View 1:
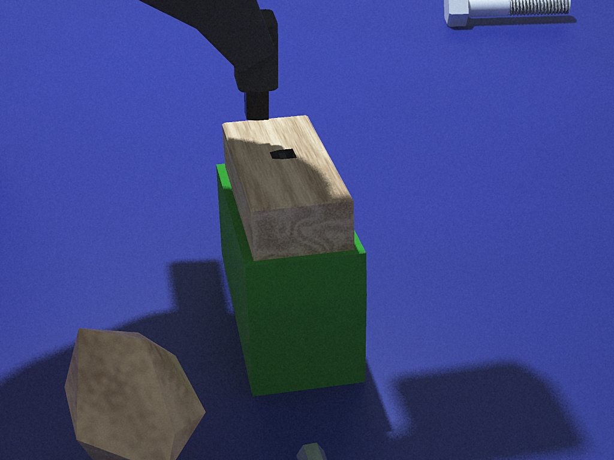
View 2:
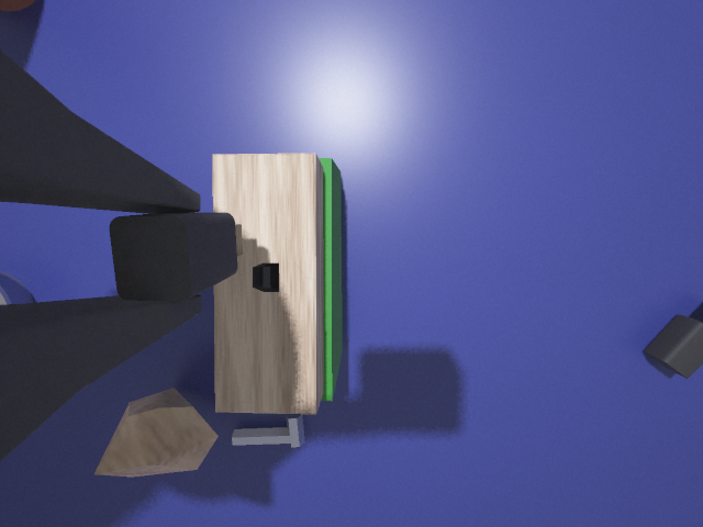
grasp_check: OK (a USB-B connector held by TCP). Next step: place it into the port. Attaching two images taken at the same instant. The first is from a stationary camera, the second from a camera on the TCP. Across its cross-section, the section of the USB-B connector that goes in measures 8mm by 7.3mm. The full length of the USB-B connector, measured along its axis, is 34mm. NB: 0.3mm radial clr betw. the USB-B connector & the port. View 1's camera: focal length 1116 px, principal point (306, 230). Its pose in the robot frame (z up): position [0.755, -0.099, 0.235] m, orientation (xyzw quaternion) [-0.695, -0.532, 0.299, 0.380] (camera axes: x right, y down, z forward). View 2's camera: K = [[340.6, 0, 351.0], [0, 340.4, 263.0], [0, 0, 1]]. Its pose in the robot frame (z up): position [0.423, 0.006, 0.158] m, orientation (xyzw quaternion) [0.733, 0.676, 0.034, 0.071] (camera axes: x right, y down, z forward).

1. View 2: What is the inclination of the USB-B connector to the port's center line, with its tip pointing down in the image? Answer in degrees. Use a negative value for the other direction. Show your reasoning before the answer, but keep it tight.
Tip at (228, 239)
30 mm back along its center line: (165, 256)
If it were straight, that would be at (160, 232)
The difference has a component of 24.1 px down in the image
At about 5.62 px/mm, that's 24.1 / 5.62 = 4.3 mm
Its tail end leans asin(4.3 / 30) = 8° that way, so its tip points up in the image
=> -8
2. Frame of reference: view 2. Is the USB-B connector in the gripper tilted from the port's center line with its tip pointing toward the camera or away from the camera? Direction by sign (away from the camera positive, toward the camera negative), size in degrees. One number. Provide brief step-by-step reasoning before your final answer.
Tip at (228, 239)
30 mm back along its center line: (165, 256)
If it were straight, that would be at (160, 232)
The difference has a component of 2.8 px toward the camera
At about 5.46 px/mm, that's 2.8 / 5.46 = 0.5 mm
Its tail end leans asin(0.5 / 30) = 1° that way, so its tip points away from the camera
=> +1
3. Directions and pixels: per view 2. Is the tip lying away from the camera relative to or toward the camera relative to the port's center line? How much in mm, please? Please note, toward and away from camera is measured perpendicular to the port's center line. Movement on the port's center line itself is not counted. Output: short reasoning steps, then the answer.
View 2: tip at (228, 239), port at (266, 277)
View 1: tip at (256, 115), port at (282, 154)
Let g be the gap along the axis, d the offset away from view 2's camera, and s the offset downward in view 2
s ≈ -11.2 mm
In view 2 it looks 7.0 mm out along the axis: 0.3 g + 0.94 d + 0.17 s = 7.0
In view 1 it looks 13.3 mm out along the axis: 0.93 g - 0.07 d - 0.36 s = 13.3
Solving: g = 10.4 mm, d = 6.1 mm
=> away, 6.1 mm
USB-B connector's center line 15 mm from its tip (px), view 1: (255, 74)
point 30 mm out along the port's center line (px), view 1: (278, 66)
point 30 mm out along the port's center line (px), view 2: (223, 287)
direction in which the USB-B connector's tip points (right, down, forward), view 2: [0.02, -0.17, 0.99]
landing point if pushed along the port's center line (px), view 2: (243, 240)
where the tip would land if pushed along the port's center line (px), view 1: (258, 144)
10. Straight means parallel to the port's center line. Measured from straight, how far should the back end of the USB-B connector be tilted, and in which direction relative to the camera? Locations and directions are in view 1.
8°, away from the camera
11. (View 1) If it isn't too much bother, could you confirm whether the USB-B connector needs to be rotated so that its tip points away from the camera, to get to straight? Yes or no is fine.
No
